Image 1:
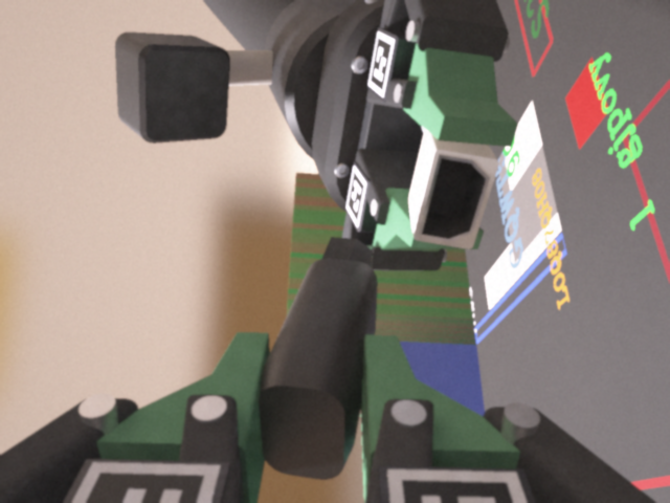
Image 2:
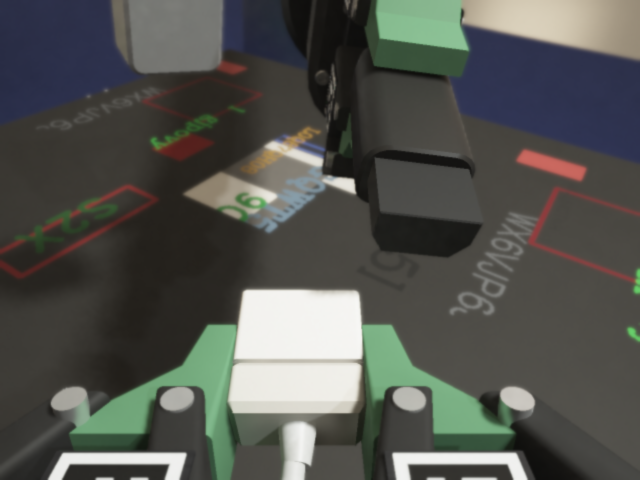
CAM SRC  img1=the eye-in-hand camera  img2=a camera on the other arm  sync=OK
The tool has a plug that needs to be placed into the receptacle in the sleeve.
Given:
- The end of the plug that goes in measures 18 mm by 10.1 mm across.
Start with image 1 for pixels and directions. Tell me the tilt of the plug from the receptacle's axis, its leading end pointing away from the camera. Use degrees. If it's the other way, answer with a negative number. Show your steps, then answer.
Leading end at [351, 271]
50 mm back along its center line: [305, 423]
If it were straight, that would be at [337, 429]
The difference has a component of 5.6 px closer to the camera
At about 4.66 px/mm, that's 5.6 / 4.66 = 1.2 mm
Its tail end leans asin(1.2 / 50) = 1° that way, so its leading end points farther from the camera
Final answer: 1
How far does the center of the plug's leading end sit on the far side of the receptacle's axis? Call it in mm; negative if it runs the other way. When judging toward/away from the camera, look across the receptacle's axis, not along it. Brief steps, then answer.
Image 1: leading end at [351, 271], receptacle at [454, 201]
Image 2: leading end at [423, 237], receptacle at [301, 314]
Let g be the gap along the axis, d the offset away from image 1's camera, and s the offset to the right in image 1
s ≈ -25.2 mm
In image 1 it looks 8.1 mm out along the axis: 0.41 g + 0.88 d + 0.23 s = 8.1
In image 2 it looks 13.8 mm out along the axis: 0.79 g - 0.15 d - 0.6 s = 13.8
Solving: g = 1.2 mm, d = 15.2 mm
Final answer: 15.2
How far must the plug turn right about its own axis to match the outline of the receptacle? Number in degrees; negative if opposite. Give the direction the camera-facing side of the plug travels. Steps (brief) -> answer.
Across its leading end, its midline runs from [331, 269] to [372, 273]
Matched to the receptacle, that would run from [331, 266] to [371, 276]
So it's rolled about 9° left
Final answer: 9
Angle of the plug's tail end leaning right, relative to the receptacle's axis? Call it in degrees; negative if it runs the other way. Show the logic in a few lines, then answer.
Leading end at [351, 271]
50 mm back along its center line: [305, 423]
If it were straight, that would be at [337, 429]
The difference has a component of 31.2 px left
At about 6.19 px/mm, that's 31.2 / 6.19 = 5.0 mm
Its tail end leans asin(5.0 / 50) = 6° that way, so its leading end points right
Final answer: -6
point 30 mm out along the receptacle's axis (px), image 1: [476, 267]
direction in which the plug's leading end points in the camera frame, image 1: [0.18, -0.45, 0.87]
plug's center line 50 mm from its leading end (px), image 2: [396, 78]
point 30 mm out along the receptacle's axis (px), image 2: [304, 215]
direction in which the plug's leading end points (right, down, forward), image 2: [-0.01, 0.76, -0.65]
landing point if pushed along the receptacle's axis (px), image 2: [424, 242]
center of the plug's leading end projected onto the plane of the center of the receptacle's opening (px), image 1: [351, 268]
